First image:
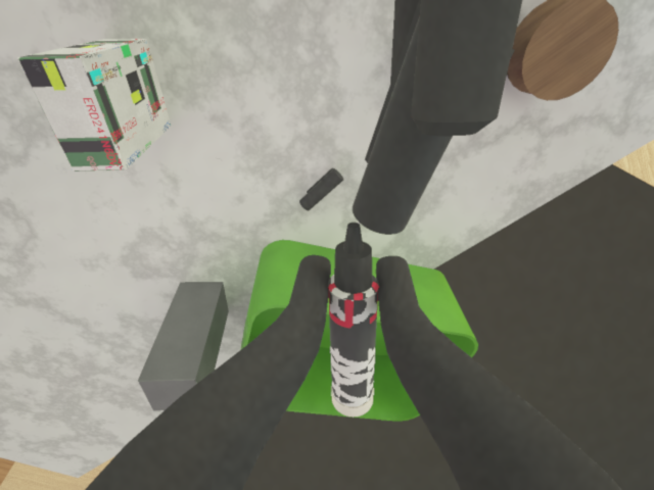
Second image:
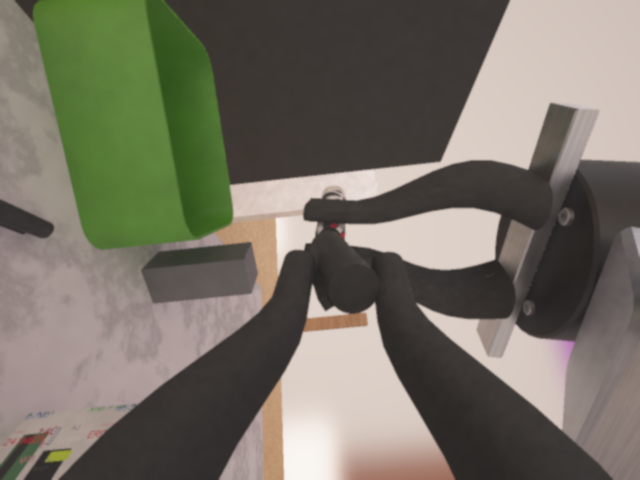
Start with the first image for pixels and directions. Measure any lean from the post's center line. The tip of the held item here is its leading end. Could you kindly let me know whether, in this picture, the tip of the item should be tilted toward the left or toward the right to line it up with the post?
The tip should be tilted toward the right.

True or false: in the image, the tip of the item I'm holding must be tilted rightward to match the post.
True

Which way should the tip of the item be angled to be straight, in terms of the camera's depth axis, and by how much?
Toward the camera, 11°

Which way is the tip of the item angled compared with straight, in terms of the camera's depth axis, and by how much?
Away from the camera, 11°

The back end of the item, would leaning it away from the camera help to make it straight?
Yes

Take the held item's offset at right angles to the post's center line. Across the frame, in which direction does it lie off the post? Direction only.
right

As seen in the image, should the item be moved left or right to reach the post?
Left

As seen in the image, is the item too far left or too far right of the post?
Too far right
